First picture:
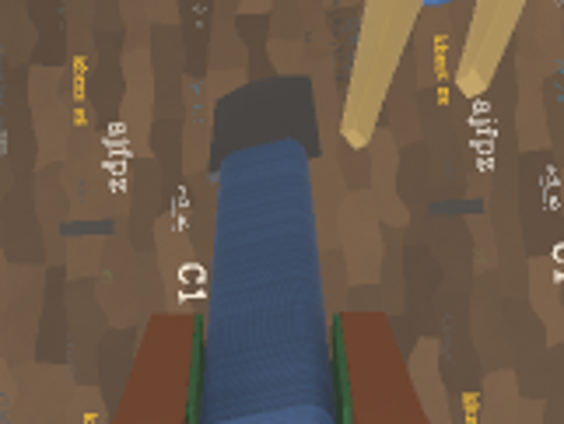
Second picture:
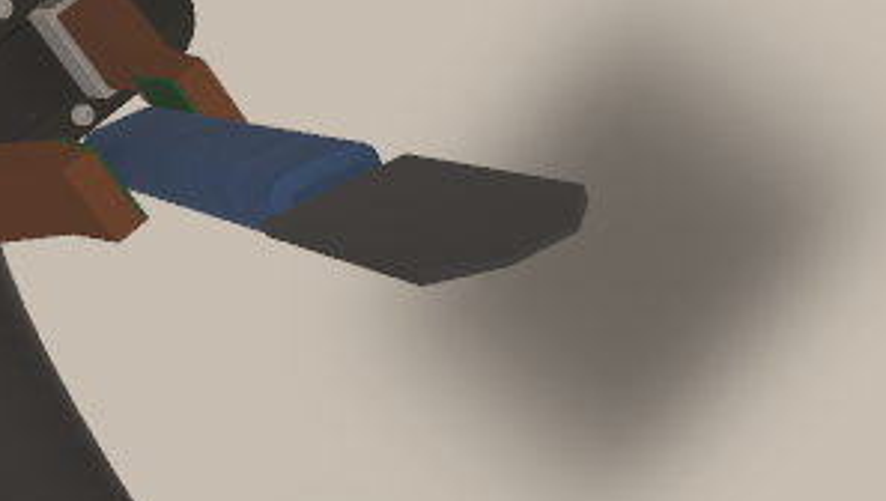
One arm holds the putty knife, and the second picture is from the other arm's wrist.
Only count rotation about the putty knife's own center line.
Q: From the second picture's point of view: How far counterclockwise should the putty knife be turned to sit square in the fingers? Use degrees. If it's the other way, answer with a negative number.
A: +14
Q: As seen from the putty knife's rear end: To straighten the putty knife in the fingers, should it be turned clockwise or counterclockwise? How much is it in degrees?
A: Clockwise, 14 degrees
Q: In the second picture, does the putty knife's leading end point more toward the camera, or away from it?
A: Toward
